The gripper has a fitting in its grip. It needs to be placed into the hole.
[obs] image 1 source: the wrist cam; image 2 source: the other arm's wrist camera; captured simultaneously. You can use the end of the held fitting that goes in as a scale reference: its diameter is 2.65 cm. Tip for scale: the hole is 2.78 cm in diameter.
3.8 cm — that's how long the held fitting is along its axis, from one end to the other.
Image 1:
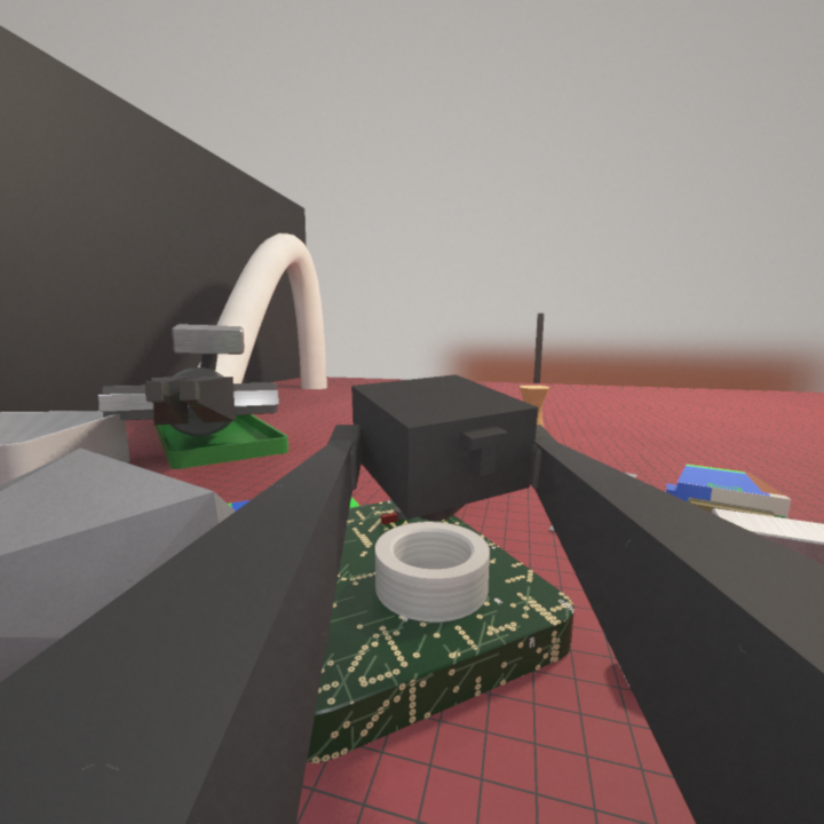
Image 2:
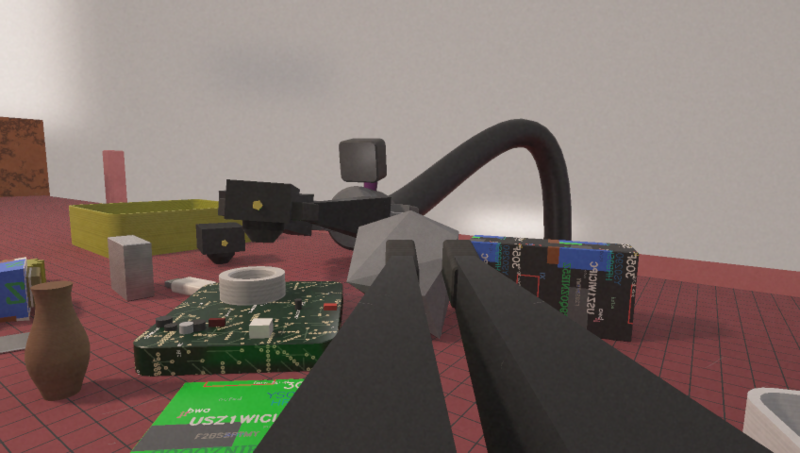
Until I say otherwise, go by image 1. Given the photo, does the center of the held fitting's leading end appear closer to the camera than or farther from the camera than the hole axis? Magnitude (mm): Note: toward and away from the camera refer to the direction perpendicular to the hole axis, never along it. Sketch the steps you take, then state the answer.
Image 1: leading end at x=434, y=509, hole at x=432, y=546
Image 2: leading end at x=262, y=242, hole at x=252, y=273
Let g be the gap along the axis, d the offset away from image 1's camera, and s the offset to the right in image 1
s ≈ 0.5 mm
In image 1 it looks 11.5 mm out along the axis: 0.88 g + 0.47 d = 11.5
In image 2 it looks 20.0 mm out along the axis: 0.97 g - 0.17 d + 0.16 s = 20.0
Solving: g = 18.7 mm, d = -10.5 mm
Answer: Closer, 10.5 mm

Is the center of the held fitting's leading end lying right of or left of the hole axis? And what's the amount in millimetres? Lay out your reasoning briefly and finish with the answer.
Leading end at x=434, y=509, hole at x=432, y=546
Gap along the axis ≈ 18.6 mm
Pushed straight in, it lands at x=433, y=562
Its miss has a component of 1.4 px right
Scale that way ≈ 2.93 px/mm
Offset = 1.4 / 2.93 = 0.5 mm
Answer: Right, 0.5 mm

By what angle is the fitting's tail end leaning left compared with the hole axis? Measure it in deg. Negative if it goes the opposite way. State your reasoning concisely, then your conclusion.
Leading end at x=434, y=509
30 mm back along its center line: x=436, y=421
If it were straight, that would be at x=435, y=417
The difference has a component of 1.1 px right
At about 3.3 px/mm, that's 1.1 / 3.3 = 0.3 mm
Its tail end leans asin(0.3 / 30) = 1° that way, so its leading end points left
Answer: -1

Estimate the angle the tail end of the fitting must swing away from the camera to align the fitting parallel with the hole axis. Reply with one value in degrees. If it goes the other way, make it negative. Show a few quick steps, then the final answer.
If it were straight, the fitting would be seen about 67° from end-on
It's seen about 59° from end-on
Its tail end leans 67 - 59 = 8° closer to the camera, so its leading end points farther from the camera
Answer: 8
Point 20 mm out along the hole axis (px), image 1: x=432, y=492
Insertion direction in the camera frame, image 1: [-0.01, 0.99, 0.17]
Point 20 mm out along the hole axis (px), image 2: x=251, y=242
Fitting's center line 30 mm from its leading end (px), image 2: x=265, y=196
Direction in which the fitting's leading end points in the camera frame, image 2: [-0.06, 1.00, 0.00]
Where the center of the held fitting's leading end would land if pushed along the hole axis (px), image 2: x=263, y=269
